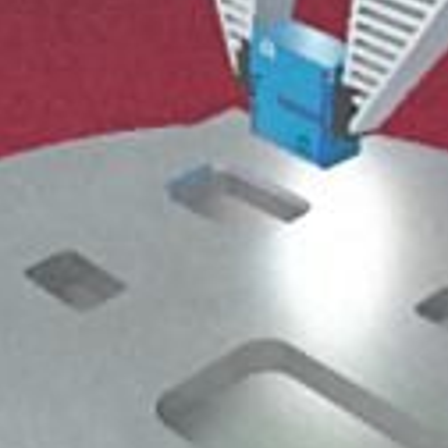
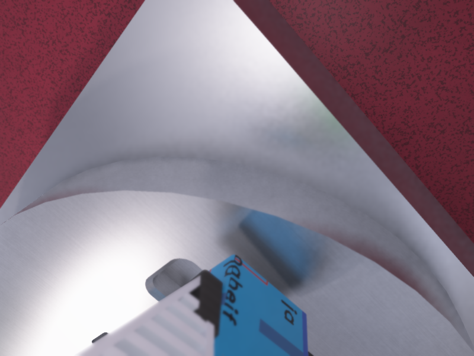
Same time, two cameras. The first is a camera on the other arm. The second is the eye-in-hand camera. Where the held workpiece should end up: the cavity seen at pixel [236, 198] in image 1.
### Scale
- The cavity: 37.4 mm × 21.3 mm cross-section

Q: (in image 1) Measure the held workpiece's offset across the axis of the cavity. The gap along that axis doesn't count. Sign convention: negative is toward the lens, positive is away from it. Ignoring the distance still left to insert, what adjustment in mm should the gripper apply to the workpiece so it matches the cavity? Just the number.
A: -17
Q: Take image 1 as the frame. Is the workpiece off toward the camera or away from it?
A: away
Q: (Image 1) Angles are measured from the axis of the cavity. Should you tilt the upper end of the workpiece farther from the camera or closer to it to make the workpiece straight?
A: farther
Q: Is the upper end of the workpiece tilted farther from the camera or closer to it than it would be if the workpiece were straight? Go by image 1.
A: closer
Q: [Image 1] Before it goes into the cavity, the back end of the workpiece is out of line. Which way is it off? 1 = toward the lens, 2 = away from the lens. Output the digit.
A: 1
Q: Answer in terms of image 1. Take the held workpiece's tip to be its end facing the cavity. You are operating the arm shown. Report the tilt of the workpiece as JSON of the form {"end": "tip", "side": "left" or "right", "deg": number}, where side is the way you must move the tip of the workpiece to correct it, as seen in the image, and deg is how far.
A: {"end": "tip", "side": "right", "deg": 3.3}
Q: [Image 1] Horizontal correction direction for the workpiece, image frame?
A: left
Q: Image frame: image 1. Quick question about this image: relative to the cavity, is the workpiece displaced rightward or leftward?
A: It's displaced rightward.
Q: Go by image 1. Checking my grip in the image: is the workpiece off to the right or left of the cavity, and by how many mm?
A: Right, 19 mm
